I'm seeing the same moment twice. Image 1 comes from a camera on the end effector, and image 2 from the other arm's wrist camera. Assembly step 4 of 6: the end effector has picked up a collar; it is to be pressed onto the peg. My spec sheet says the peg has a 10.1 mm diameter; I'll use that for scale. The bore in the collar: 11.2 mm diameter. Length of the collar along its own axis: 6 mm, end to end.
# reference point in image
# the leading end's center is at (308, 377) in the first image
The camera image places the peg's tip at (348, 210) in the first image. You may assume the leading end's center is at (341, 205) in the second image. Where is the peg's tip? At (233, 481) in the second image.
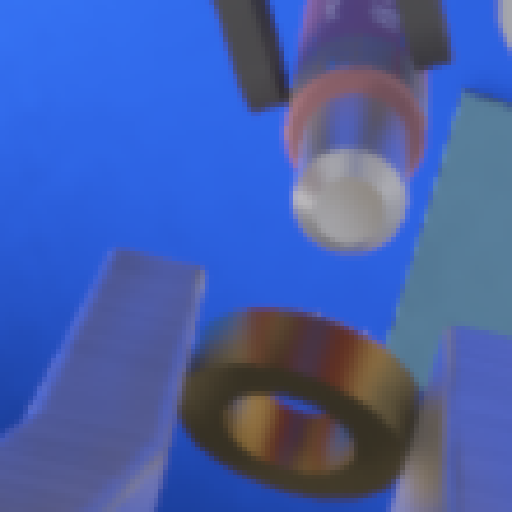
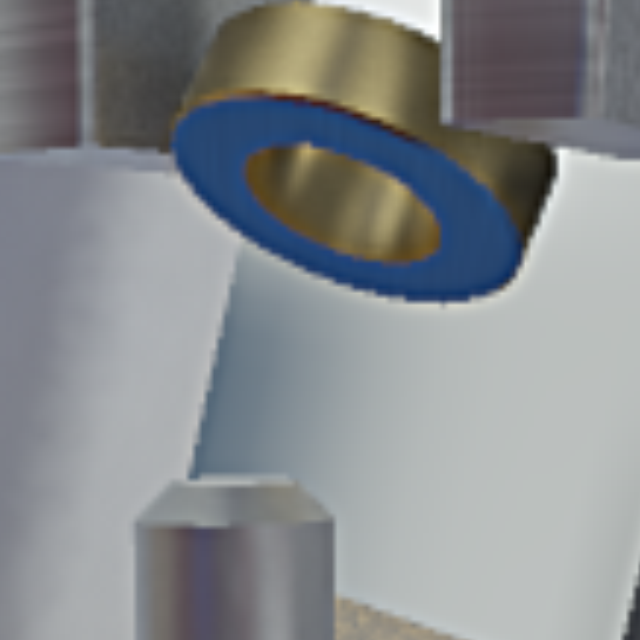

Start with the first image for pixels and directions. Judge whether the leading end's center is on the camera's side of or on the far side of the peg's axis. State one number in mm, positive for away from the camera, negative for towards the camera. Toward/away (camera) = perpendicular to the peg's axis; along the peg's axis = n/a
9.5
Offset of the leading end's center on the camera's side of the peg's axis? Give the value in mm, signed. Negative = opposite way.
-9.5
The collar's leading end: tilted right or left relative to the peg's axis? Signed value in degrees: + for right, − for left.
11
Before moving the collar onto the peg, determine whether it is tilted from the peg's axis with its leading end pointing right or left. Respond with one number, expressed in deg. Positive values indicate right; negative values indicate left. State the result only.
11
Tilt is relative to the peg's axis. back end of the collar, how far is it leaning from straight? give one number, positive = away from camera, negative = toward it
+30°
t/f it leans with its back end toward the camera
false
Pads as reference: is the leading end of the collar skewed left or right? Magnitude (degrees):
7° right
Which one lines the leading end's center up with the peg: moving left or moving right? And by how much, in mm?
2.0 mm right
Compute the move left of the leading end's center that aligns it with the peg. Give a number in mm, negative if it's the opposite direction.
-2.0
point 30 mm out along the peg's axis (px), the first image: (335, 365)
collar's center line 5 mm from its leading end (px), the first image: (292, 425)
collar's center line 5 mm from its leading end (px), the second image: (375, 129)
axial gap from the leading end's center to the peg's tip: 14.2 mm
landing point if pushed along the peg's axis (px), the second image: (342, 471)
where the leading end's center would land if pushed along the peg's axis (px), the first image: (316, 304)
